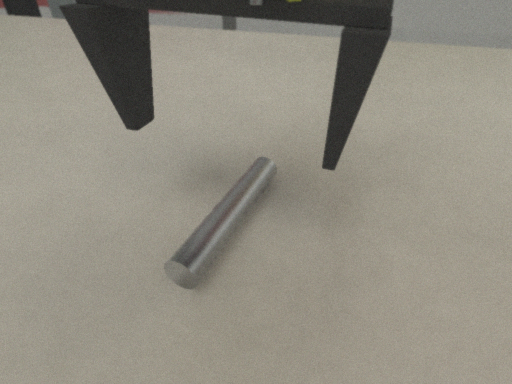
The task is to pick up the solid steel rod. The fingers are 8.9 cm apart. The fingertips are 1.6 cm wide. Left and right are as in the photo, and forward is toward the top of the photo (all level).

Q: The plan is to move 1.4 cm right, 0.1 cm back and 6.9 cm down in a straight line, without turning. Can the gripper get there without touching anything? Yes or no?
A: No
